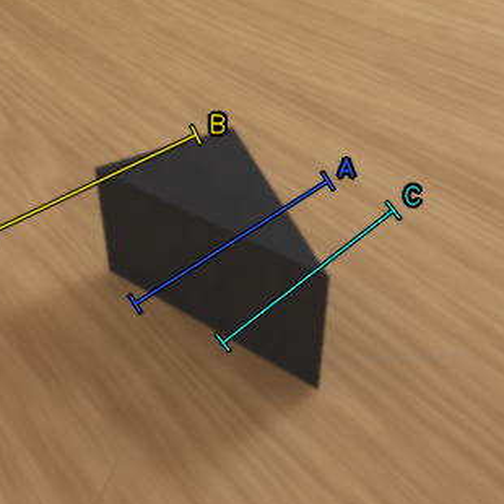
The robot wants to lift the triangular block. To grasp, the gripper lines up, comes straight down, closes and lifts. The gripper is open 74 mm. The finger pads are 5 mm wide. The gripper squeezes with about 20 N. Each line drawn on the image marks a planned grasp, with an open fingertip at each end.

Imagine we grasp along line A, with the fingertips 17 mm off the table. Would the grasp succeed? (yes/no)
yes
